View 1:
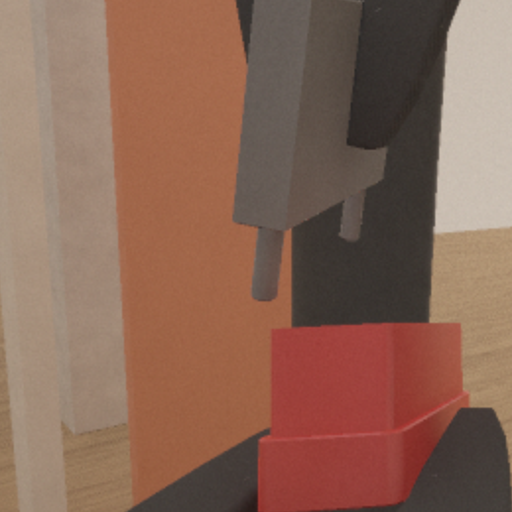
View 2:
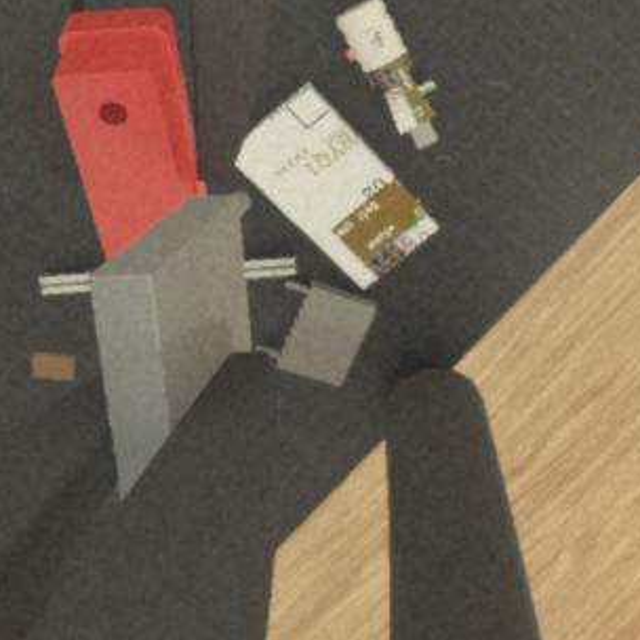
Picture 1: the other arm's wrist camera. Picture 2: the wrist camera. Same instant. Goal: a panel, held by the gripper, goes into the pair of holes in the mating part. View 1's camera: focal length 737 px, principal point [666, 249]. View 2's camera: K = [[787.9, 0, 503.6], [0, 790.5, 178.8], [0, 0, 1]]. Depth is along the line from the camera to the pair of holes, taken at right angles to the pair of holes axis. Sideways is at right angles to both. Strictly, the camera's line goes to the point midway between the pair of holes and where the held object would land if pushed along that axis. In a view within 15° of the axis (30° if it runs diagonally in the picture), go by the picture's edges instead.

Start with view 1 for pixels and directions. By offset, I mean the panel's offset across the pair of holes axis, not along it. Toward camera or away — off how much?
22.8 mm away from the camera.

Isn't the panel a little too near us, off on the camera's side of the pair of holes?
No

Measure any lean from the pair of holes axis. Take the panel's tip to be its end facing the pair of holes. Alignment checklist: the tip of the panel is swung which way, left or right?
left

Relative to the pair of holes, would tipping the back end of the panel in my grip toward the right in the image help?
No

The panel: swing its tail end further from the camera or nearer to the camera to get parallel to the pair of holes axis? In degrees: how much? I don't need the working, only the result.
24 degrees further

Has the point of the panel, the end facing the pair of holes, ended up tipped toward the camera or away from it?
Away from it
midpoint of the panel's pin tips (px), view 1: [312, 264]
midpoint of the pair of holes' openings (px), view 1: [387, 325]
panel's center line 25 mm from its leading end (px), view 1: [327, 148]
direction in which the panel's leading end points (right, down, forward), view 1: [-0.23, 0.95, 0.23]
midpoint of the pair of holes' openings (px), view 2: [138, 209]
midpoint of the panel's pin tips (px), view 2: [250, 303]
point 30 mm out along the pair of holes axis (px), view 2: [122, 309]
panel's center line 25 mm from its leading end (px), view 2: [211, 359]
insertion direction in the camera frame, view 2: [-0.27, -0.56, 0.78]
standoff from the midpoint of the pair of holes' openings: 13.7 mm
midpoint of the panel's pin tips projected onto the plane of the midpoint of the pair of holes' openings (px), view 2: [249, 262]
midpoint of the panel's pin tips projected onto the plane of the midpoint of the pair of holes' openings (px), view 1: [312, 330]
